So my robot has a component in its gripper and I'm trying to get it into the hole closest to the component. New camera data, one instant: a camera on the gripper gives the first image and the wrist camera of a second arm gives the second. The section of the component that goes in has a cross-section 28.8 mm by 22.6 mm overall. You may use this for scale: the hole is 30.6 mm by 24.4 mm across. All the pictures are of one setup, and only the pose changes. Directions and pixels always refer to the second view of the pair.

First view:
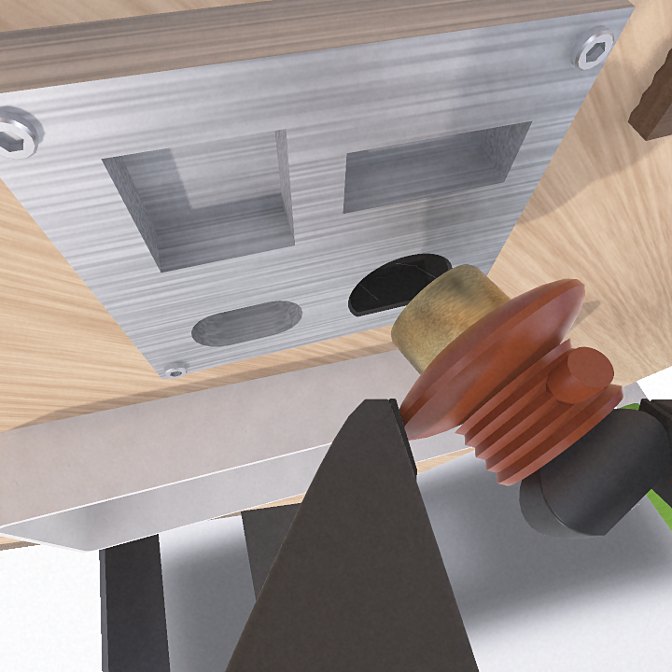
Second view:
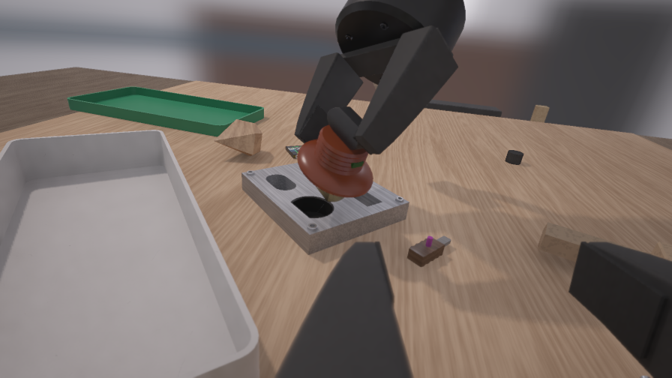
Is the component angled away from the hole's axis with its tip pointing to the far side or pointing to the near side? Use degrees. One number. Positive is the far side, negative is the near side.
16

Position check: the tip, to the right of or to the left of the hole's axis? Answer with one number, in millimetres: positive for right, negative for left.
10.4

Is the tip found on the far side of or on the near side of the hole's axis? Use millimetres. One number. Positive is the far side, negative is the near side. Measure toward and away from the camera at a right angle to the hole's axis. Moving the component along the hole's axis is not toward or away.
5.1

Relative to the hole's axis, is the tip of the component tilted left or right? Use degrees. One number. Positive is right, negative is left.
-11

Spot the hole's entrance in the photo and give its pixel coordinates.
(311, 206)

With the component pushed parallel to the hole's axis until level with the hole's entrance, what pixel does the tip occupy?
(326, 204)

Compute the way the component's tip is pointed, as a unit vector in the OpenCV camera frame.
[-0.28, 0.71, 0.65]

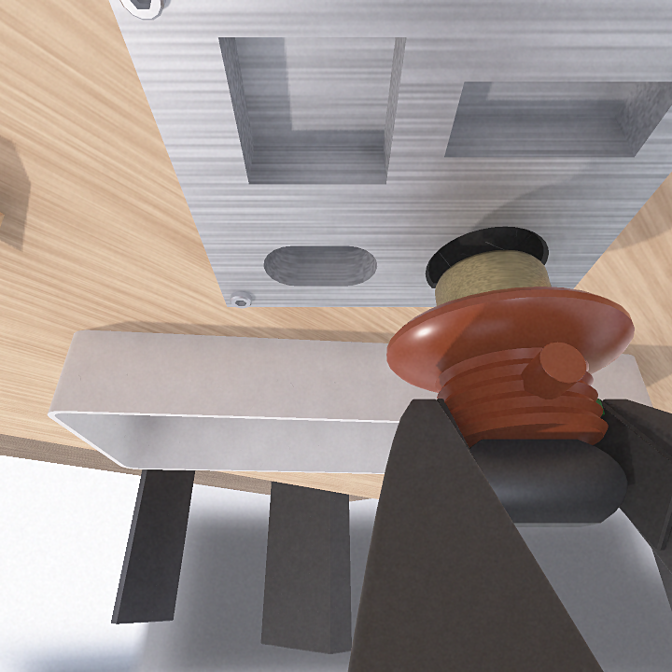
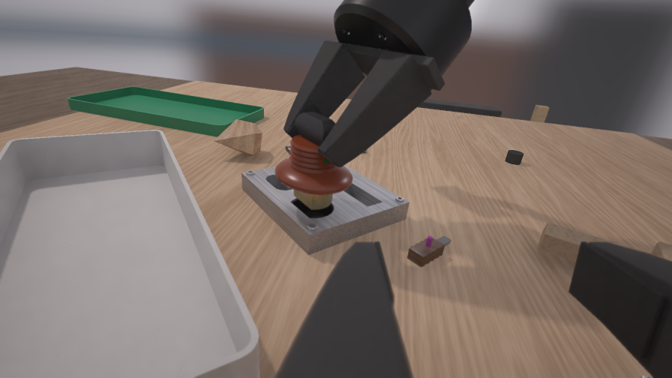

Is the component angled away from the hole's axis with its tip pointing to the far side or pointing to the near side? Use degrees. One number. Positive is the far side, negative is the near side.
0

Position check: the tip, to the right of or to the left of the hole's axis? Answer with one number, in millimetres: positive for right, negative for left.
0.0

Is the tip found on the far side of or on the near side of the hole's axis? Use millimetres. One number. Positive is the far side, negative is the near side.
0.0

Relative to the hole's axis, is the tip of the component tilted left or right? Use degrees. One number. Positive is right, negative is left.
0

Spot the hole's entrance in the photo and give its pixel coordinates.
(311, 206)

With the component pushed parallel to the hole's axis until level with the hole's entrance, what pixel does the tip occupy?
(311, 206)

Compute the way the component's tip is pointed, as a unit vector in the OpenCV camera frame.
[-0.09, 0.89, 0.44]

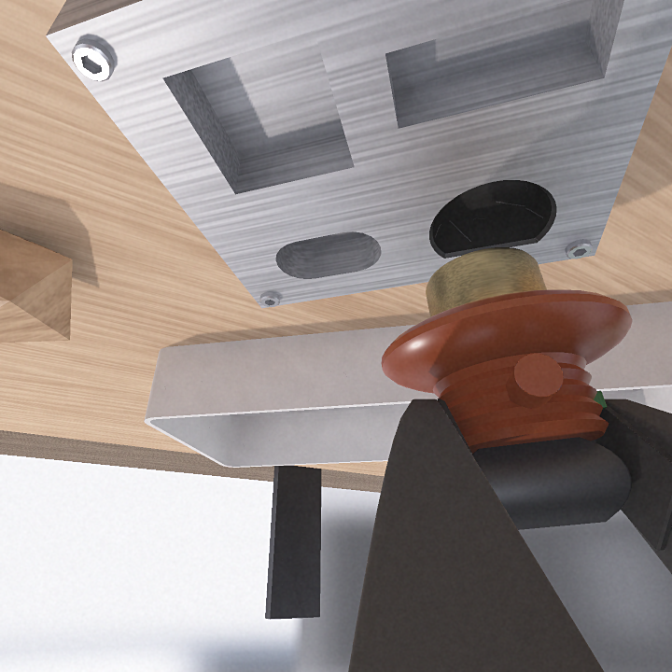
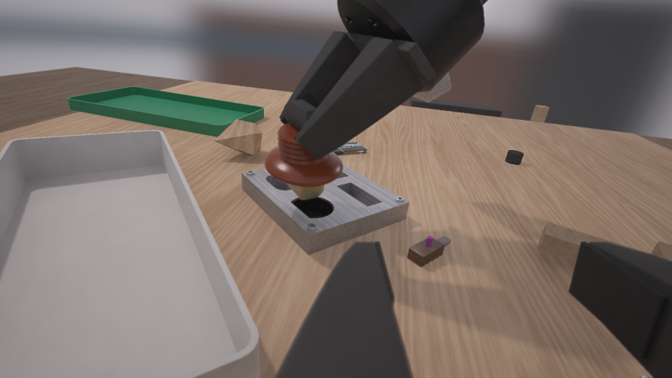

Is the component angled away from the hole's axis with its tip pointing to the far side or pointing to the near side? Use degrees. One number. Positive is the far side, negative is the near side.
6

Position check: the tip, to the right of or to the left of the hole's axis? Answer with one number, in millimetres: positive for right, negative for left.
-6.3

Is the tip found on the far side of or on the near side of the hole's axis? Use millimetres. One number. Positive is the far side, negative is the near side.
1.7

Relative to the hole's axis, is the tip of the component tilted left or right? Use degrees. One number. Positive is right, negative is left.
2

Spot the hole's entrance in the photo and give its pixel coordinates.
(311, 206)

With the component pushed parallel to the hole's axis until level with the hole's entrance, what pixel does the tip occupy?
(302, 204)

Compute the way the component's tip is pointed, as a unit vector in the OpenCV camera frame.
[-0.05, 0.85, 0.53]

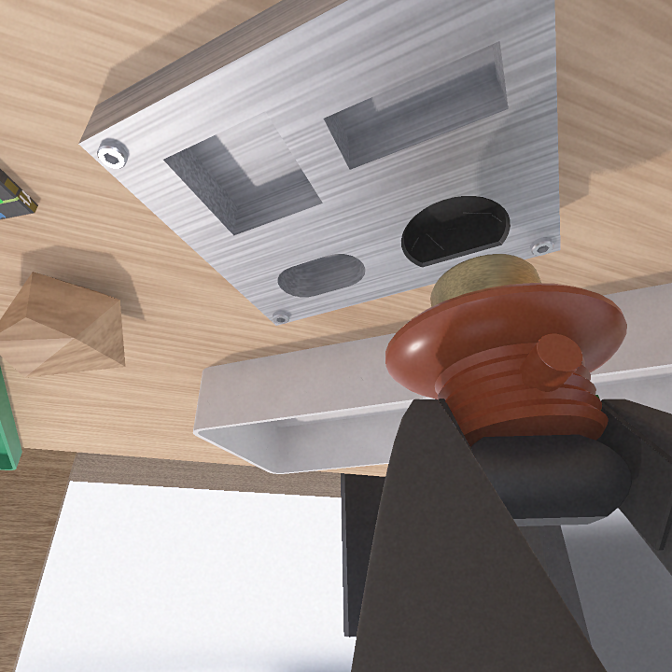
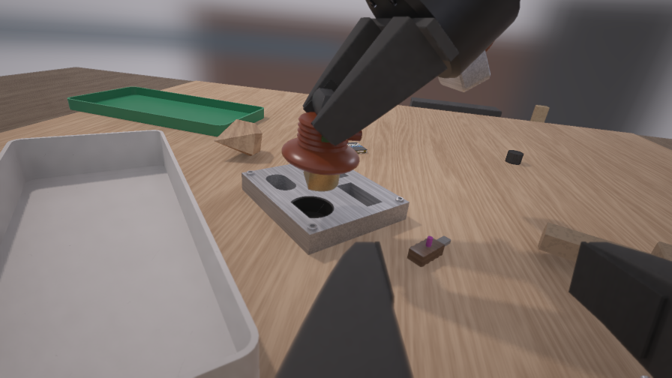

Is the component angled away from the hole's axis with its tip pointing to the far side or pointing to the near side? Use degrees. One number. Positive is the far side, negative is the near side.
0

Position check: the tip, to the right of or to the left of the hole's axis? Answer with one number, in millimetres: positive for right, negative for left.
2.8

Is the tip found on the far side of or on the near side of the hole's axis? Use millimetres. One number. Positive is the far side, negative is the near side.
-3.4

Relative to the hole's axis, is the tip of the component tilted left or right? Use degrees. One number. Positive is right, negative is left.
-3

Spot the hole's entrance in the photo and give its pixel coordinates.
(311, 206)

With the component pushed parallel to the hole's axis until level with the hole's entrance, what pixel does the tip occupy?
(315, 209)

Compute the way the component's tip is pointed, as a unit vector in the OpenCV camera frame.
[-0.13, 0.89, 0.44]

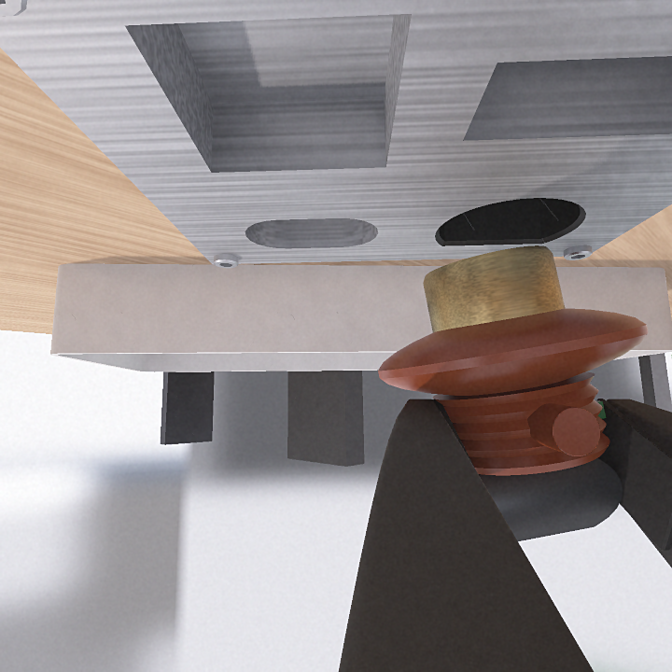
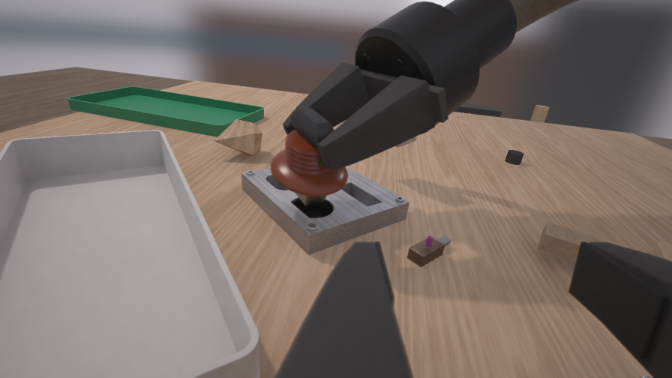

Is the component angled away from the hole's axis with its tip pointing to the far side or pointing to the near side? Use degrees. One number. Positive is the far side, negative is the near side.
11

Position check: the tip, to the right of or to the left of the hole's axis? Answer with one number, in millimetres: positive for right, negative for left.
-3.7

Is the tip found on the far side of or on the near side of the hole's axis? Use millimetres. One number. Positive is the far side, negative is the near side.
4.2

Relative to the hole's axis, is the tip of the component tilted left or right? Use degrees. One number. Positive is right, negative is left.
-1

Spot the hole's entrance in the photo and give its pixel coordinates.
(311, 206)

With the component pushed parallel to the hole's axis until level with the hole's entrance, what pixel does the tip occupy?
(306, 203)

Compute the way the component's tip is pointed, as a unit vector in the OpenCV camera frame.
[-0.11, 0.80, 0.59]
